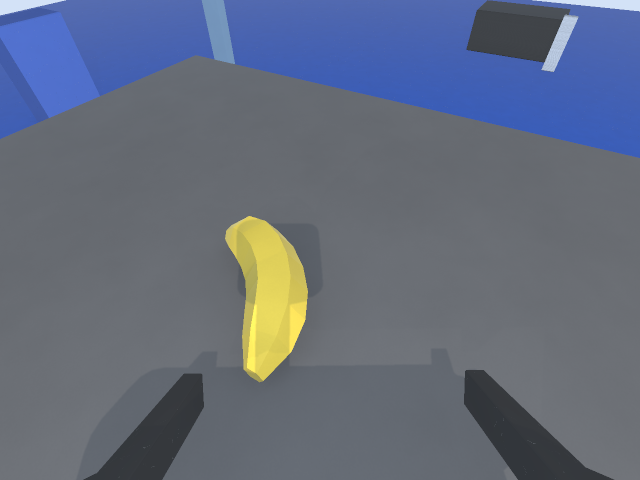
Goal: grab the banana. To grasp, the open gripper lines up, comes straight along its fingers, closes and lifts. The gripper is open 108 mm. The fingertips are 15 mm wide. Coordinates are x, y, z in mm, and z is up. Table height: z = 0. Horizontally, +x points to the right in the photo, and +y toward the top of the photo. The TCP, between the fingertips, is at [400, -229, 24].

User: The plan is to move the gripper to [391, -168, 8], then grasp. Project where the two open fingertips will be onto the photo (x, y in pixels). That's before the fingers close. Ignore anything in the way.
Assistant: [219, 292] and [410, 289]

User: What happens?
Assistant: It's held firmly, and lifts cleanly.

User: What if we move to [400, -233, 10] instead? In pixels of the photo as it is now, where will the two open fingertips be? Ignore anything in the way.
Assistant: [208, 413] and [458, 410]

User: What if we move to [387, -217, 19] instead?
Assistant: [184, 367] and [425, 364]
